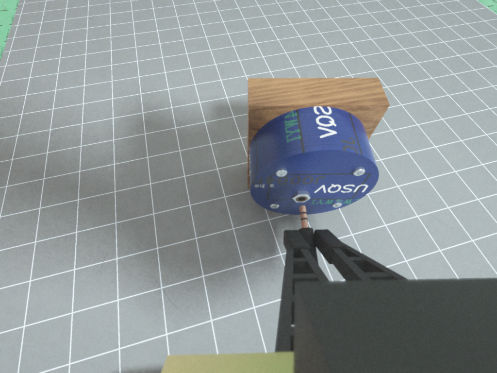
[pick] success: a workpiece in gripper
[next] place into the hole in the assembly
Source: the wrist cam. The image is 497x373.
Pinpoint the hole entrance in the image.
(301, 198)
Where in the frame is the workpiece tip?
(302, 205)
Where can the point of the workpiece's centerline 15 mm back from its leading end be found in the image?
(305, 231)
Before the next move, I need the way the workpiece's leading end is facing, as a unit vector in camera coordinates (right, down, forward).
[-0.02, -0.87, 0.50]
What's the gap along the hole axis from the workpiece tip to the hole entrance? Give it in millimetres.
4.4 mm
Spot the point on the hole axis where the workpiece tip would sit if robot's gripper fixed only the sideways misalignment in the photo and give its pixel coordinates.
(302, 206)
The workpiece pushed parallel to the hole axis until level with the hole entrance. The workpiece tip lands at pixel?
(301, 198)
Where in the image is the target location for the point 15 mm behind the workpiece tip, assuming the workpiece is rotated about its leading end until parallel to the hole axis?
(305, 231)
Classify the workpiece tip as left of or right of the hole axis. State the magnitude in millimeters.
0.2 mm left
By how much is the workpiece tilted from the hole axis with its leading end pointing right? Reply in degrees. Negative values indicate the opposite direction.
0
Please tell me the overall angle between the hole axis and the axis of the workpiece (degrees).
0
